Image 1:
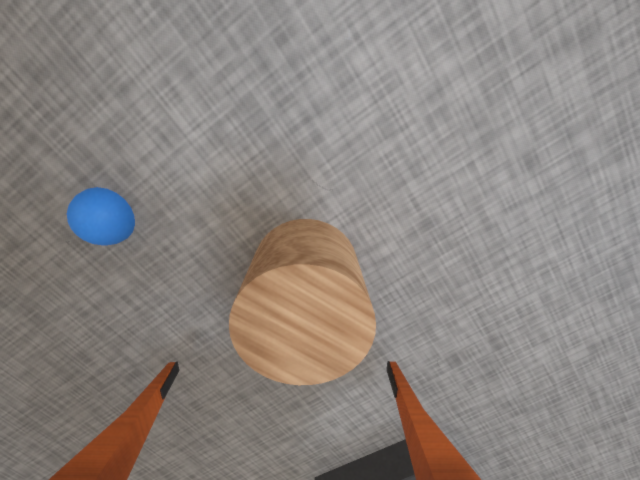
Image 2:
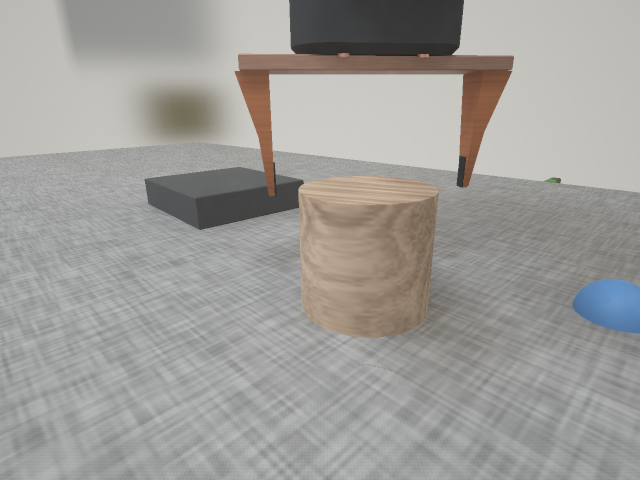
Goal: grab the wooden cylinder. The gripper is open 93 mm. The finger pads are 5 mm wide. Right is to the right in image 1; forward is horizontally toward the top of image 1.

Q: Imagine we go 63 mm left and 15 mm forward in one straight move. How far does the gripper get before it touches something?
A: About 16 mm
